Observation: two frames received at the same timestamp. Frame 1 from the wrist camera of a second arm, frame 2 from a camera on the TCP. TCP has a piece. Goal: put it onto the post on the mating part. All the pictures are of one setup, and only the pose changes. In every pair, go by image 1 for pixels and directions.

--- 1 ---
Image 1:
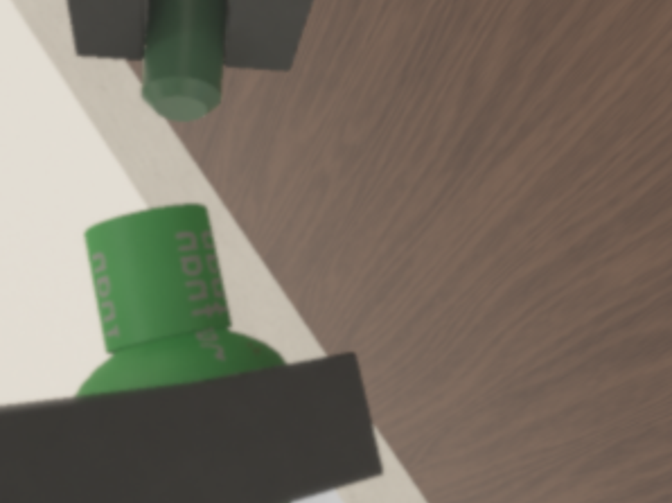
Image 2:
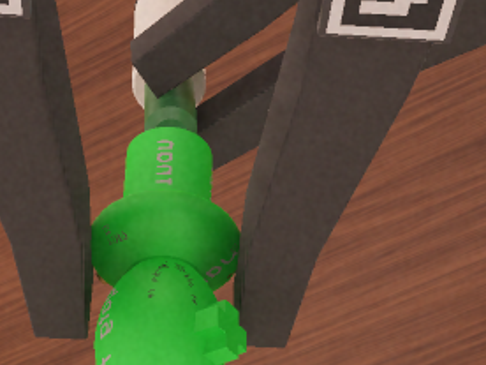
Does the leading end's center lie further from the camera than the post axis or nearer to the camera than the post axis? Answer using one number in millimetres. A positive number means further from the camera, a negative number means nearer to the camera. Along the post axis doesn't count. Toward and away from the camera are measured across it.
-1.7

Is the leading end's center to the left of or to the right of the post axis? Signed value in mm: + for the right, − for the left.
-3.6
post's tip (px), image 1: (180, 109)
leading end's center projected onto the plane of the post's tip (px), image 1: (155, 101)
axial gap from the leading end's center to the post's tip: 18.1 mm

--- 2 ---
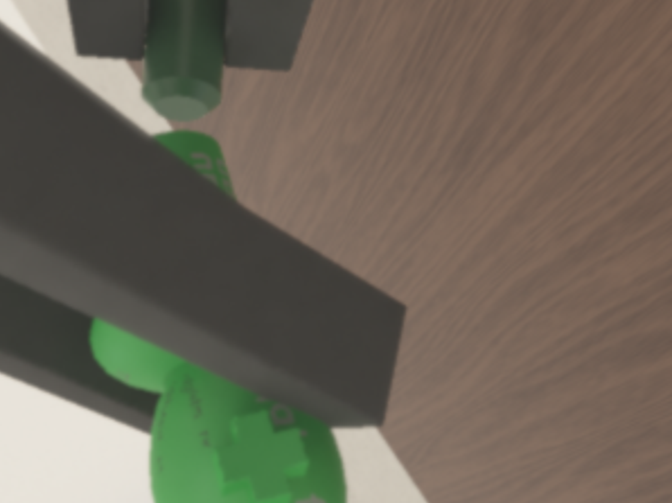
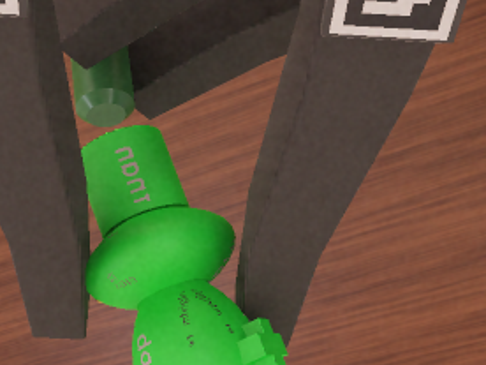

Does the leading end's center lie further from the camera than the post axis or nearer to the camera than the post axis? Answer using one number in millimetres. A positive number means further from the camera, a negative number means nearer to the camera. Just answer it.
-3.3

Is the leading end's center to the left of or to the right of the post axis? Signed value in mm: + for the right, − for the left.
-2.2
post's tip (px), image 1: (180, 109)
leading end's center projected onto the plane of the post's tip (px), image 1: (165, 97)
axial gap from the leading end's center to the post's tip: 10.3 mm

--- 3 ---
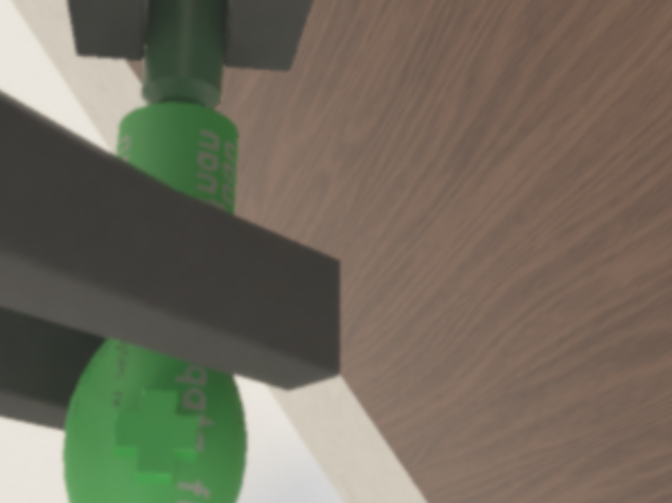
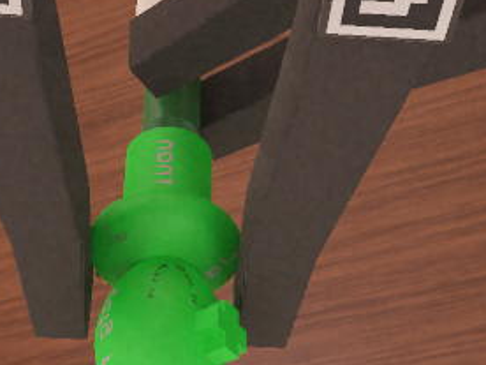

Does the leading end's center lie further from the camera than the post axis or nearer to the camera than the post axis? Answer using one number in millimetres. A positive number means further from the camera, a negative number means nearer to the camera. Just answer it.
0.0

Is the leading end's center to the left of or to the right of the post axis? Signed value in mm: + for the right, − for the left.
0.0
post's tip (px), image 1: (180, 109)
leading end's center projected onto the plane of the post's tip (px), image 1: (180, 109)
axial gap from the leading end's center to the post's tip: 3.3 mm
